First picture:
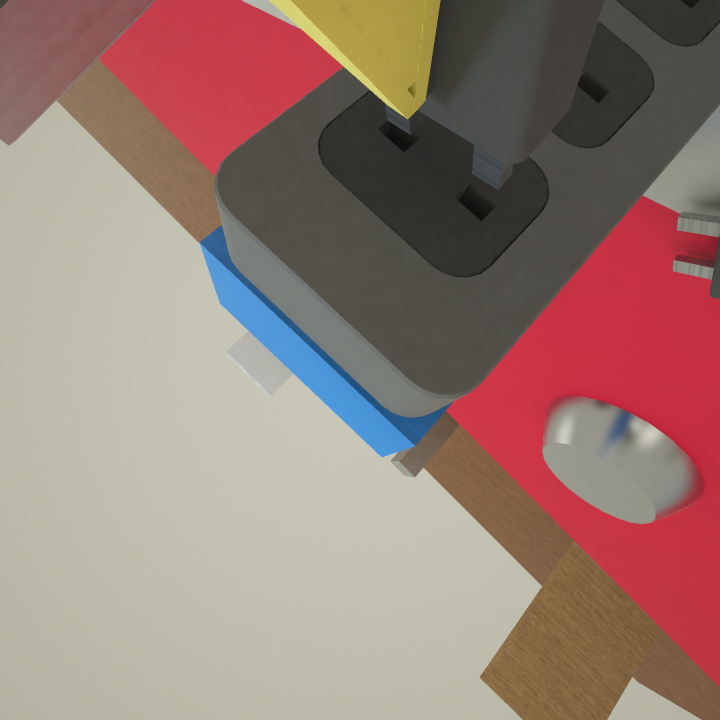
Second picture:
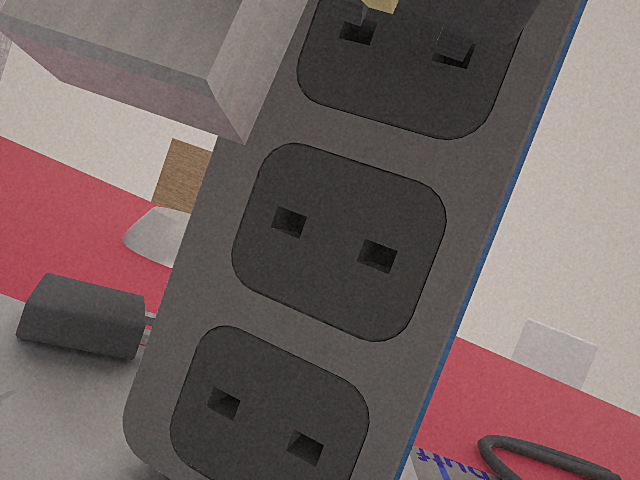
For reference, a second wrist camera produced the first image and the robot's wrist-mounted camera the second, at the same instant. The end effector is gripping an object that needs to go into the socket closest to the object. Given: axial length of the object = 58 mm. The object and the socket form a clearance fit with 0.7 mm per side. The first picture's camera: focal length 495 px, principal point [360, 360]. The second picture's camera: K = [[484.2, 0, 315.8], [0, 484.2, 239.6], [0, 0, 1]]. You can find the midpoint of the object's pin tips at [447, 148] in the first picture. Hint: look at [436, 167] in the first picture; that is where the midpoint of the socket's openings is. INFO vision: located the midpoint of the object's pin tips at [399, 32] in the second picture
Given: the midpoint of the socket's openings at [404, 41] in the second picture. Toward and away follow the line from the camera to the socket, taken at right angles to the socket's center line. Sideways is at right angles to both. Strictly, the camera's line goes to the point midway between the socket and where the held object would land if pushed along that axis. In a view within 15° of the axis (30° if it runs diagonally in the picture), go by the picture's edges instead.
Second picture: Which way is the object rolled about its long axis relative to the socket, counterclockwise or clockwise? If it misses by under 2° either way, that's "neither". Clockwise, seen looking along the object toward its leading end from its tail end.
neither
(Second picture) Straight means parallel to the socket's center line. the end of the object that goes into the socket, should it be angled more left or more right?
right
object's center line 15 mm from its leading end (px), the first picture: [446, 91]
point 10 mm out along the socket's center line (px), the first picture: [452, 134]
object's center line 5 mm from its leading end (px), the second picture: [403, 17]
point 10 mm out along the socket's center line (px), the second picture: [397, 19]
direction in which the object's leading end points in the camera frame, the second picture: [0.02, 0.16, 0.99]
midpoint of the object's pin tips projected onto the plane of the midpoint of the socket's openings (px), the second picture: [403, 43]
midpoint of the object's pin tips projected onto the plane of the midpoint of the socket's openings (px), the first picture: [438, 165]
